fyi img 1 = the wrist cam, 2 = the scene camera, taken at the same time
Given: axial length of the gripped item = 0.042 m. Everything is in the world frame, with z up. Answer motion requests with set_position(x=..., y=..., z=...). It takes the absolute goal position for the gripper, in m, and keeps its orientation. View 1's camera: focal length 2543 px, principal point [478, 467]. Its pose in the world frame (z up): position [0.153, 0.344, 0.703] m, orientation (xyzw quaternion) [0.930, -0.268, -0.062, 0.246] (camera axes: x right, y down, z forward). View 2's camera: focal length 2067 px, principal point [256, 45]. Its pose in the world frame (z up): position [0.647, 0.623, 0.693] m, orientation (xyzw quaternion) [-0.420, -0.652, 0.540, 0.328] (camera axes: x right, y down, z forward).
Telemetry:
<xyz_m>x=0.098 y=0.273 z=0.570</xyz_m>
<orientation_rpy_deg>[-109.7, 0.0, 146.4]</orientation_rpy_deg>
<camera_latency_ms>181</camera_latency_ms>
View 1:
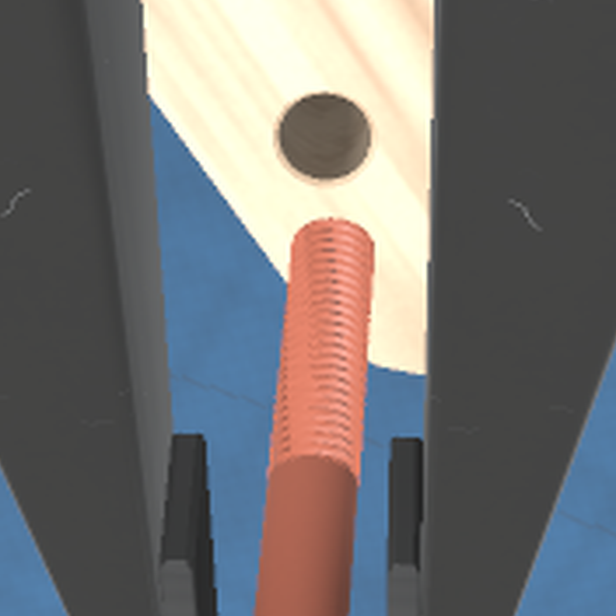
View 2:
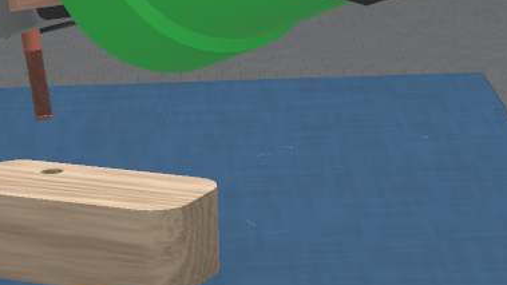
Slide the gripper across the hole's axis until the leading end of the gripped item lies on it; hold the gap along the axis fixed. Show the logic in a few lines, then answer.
Now at x=0.098 y=0.273 z=0.570
Move by x=0.000 y=0.002 z=0.000
x: 0.098 + 0.000 = 0.098
y: 0.273 + 0.002 = 0.275
z: 0.570 + 0.000 = 0.570
=> set_position(x=0.098, y=0.275, z=0.570)
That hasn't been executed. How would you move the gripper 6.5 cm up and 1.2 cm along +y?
set_position(x=0.098, y=0.285, z=0.635)
